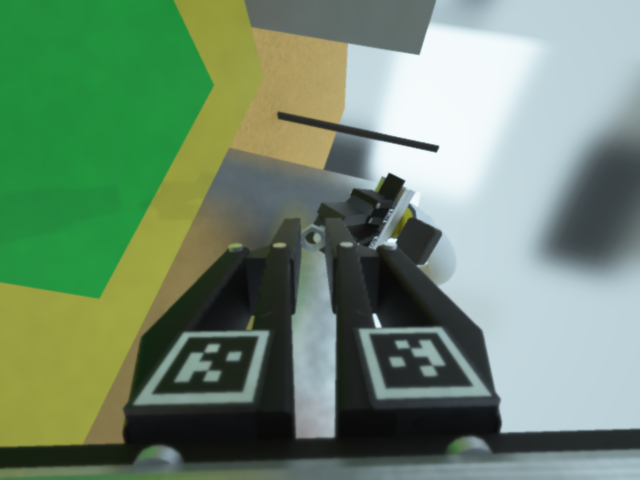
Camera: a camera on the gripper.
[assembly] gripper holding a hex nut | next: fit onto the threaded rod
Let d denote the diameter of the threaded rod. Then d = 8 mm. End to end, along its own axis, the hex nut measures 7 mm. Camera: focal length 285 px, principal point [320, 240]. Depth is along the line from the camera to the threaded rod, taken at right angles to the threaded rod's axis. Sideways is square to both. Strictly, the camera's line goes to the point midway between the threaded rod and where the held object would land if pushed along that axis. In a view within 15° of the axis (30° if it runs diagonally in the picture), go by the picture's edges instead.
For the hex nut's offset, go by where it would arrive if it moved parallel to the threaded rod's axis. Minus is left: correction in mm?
3.8 mm
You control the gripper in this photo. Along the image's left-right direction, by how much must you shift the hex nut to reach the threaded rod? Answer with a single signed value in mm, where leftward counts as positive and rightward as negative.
-3.8 mm
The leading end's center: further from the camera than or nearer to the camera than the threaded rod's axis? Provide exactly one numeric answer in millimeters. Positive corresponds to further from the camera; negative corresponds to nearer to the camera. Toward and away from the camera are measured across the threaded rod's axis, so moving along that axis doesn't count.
-8.6
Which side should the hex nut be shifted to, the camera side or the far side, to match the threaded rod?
The far side, 8.6 mm.
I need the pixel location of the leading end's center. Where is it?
[313, 236]
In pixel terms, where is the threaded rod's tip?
[319, 238]
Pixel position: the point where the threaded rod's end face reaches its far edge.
[316, 243]
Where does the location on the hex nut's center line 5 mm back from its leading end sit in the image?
[313, 239]
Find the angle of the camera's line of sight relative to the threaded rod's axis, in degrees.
18 degrees
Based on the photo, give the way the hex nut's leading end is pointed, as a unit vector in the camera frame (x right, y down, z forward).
[-0.03, -0.30, 0.95]
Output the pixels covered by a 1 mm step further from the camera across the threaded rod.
1.4
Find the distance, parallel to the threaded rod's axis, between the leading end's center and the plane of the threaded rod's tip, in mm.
28.6 mm
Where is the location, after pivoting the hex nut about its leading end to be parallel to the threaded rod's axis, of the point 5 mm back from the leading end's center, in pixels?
[311, 239]
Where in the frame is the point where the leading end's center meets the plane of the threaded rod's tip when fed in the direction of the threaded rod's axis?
[318, 224]
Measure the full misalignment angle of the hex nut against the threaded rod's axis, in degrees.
7 degrees
